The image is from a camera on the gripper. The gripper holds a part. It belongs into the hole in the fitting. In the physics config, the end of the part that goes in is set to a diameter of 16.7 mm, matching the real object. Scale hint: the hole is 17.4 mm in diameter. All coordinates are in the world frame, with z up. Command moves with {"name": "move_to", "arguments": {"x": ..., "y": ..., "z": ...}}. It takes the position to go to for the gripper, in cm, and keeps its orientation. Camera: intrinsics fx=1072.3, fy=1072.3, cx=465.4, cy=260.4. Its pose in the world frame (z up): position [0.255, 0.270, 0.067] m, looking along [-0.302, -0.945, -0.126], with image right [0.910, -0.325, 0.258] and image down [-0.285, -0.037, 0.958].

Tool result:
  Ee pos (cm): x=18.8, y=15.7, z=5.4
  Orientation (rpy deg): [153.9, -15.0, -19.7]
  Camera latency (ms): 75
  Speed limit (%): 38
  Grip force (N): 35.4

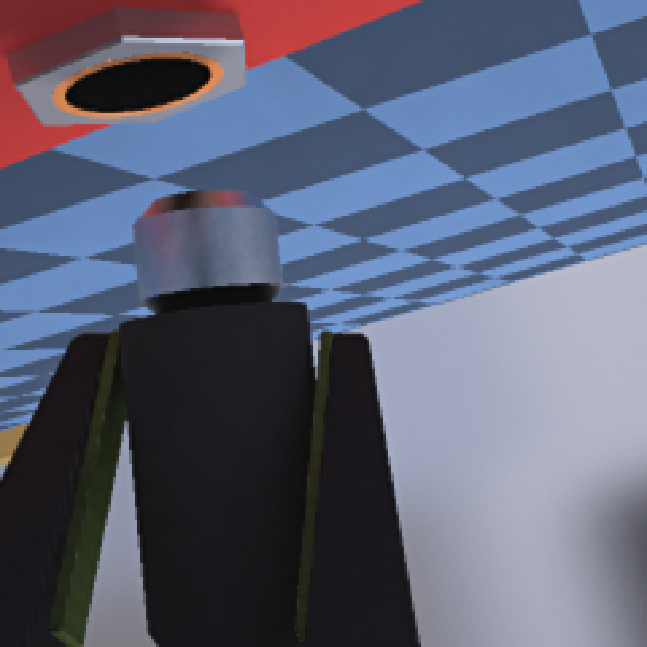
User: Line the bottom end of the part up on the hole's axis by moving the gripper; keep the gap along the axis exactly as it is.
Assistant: {"name": "move_to", "arguments": {"x": 18.4, "y": 15.9, "z": 5.4}}
